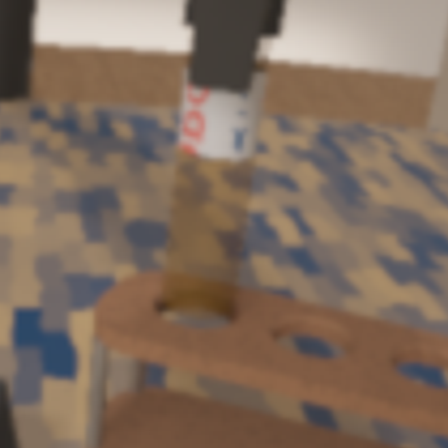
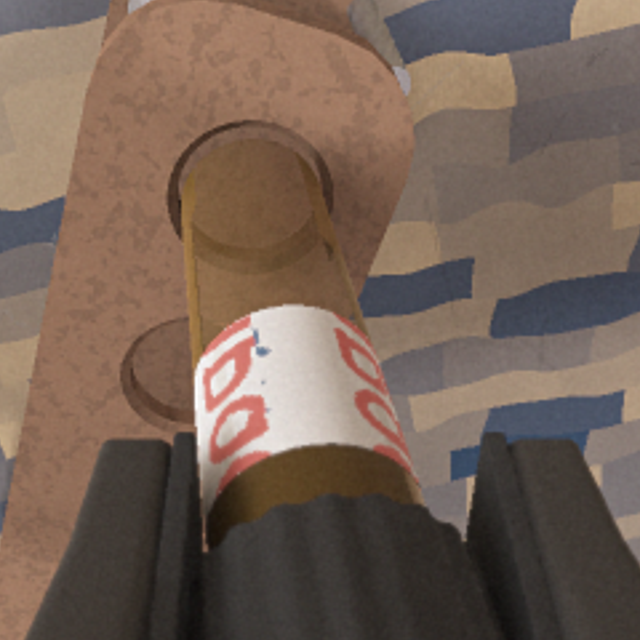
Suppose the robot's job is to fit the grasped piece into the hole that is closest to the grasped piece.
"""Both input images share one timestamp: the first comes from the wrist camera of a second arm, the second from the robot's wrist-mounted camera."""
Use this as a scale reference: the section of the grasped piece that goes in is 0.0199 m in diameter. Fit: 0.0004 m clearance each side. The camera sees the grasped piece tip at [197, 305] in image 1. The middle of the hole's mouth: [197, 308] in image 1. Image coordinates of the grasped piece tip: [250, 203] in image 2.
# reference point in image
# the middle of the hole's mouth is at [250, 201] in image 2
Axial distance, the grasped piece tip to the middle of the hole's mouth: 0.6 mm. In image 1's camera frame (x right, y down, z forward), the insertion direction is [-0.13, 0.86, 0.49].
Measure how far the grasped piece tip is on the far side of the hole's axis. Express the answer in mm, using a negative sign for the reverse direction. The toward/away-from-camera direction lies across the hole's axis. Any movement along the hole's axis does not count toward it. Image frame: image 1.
0.0
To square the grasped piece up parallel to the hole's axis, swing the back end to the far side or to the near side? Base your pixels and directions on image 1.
Near side
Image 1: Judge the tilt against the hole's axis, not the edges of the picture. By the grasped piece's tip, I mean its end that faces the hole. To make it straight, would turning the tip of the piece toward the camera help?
No
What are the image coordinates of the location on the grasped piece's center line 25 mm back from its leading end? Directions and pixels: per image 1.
[208, 218]
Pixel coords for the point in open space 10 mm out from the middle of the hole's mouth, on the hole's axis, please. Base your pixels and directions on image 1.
[201, 274]
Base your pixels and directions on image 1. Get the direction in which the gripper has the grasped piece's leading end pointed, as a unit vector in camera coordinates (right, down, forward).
[-0.12, 0.89, 0.44]
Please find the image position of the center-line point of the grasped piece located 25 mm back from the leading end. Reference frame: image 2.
[269, 294]
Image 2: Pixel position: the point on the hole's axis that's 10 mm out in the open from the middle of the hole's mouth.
[253, 234]
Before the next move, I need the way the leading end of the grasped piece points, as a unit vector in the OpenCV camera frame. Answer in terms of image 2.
[-0.11, -0.62, 0.78]
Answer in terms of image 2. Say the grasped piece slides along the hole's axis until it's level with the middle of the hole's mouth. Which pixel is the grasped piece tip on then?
[250, 201]
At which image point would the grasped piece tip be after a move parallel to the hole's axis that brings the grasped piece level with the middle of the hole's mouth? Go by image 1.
[197, 308]
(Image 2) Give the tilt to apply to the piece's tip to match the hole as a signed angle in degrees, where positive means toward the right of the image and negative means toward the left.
+3.2°
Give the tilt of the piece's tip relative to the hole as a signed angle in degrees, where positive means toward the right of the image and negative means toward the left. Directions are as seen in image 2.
-3.2°
